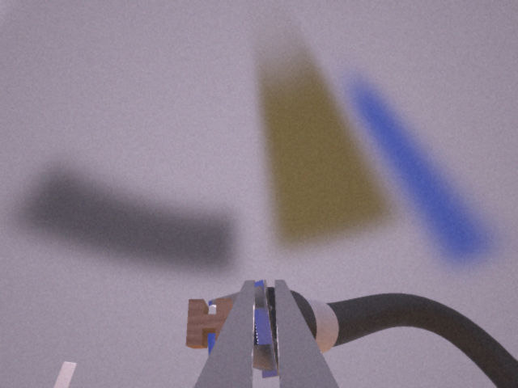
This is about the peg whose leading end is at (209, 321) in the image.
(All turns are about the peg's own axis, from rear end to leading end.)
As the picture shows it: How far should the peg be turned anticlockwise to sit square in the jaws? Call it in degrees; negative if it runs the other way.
6
